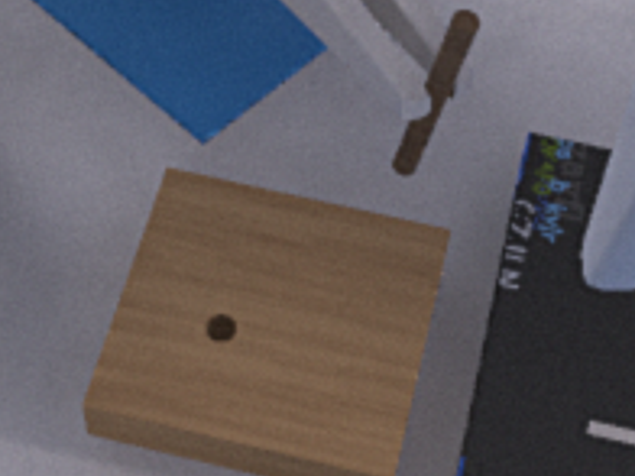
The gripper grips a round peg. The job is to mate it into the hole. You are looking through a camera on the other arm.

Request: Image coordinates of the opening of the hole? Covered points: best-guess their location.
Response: (221,328)

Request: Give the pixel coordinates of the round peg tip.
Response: (404,165)

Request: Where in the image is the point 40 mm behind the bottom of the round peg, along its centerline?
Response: (455,46)

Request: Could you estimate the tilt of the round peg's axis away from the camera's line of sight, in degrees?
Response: 35 degrees

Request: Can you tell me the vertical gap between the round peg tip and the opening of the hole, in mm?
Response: 27 mm

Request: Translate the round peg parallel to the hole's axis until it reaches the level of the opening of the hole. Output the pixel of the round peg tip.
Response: (392,238)

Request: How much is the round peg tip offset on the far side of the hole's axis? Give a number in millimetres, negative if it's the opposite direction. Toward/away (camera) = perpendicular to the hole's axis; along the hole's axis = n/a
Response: 26

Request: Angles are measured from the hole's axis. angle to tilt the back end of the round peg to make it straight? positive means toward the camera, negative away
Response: -2°

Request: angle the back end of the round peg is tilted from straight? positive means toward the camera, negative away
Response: +2°

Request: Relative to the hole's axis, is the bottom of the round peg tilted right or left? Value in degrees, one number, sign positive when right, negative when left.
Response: -8

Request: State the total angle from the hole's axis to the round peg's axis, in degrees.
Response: 8 degrees
